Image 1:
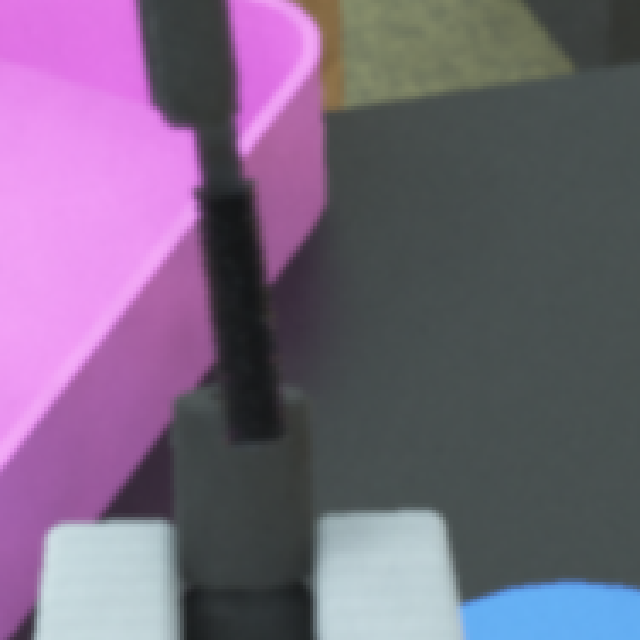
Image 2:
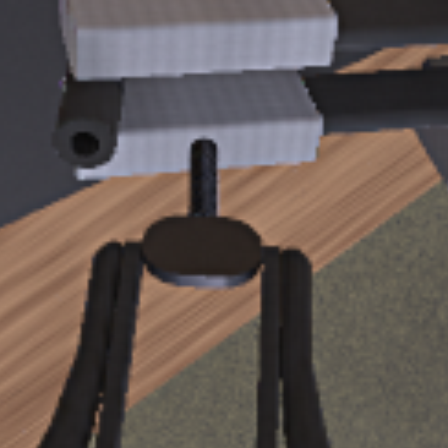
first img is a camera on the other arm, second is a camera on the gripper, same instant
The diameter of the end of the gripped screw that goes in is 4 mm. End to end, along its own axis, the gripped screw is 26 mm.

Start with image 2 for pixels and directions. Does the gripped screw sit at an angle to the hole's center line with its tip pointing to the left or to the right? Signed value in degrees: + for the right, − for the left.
-1.6
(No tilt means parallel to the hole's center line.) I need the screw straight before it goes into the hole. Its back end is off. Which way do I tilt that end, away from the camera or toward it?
Toward the camera.
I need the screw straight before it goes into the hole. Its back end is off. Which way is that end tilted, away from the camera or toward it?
Away from the camera.
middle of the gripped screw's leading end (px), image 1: [257, 442]
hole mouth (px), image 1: [240, 395]
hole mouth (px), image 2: [84, 144]
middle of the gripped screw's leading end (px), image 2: [204, 148]
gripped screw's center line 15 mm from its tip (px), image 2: [202, 223]
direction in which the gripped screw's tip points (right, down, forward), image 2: [0.01, -0.74, 0.67]
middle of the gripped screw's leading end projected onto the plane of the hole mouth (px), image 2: [204, 147]
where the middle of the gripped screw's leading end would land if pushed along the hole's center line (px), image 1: [257, 447]
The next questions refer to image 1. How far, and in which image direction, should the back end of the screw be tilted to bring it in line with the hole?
5.4° to the right
